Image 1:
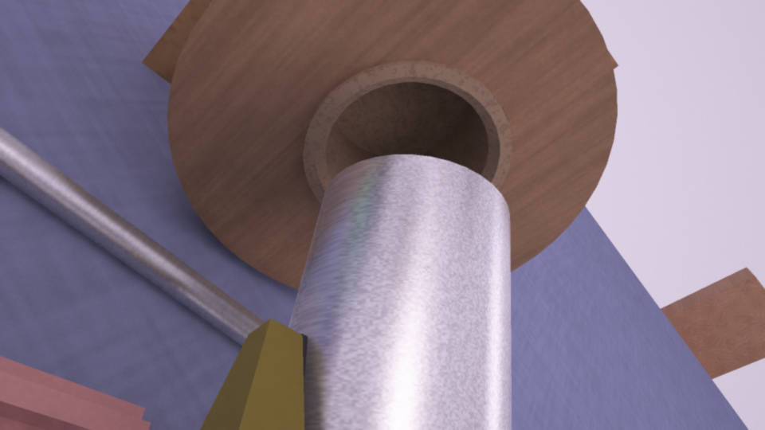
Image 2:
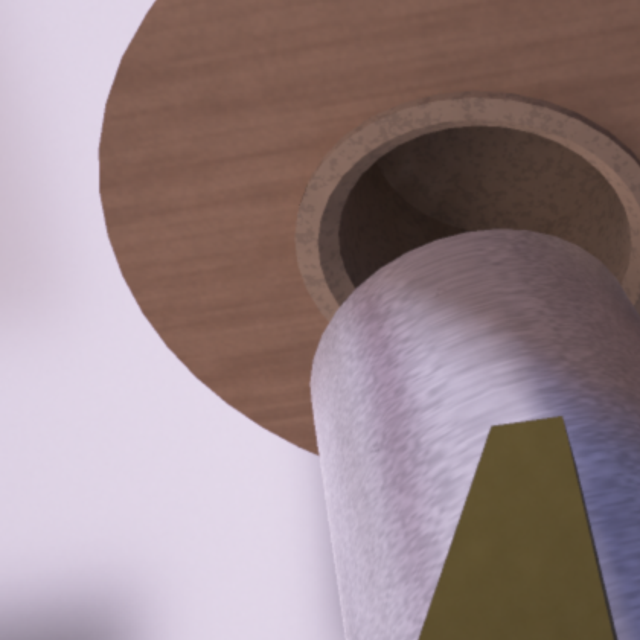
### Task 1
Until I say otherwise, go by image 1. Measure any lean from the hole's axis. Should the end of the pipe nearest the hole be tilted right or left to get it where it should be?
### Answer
left
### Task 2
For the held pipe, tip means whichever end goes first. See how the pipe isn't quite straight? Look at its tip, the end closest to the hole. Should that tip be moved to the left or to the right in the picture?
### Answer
Left
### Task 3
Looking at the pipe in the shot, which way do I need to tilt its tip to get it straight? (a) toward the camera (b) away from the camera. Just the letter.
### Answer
b
